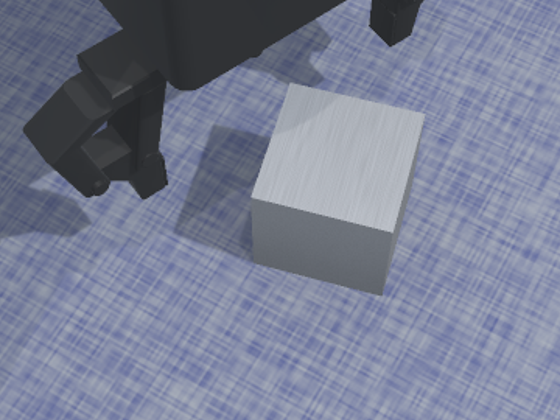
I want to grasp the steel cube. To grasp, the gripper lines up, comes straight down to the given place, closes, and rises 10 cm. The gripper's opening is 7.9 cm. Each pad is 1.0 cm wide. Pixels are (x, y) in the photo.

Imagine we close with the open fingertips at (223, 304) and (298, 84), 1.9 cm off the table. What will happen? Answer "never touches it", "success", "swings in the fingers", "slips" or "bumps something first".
success
